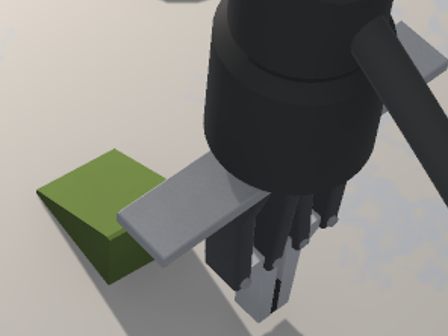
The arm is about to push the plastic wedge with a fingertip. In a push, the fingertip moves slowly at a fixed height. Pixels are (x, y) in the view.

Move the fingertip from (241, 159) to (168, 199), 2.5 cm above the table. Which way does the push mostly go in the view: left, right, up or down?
left

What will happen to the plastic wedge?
It slides, and turns clockwise by about 10° (seen from above).
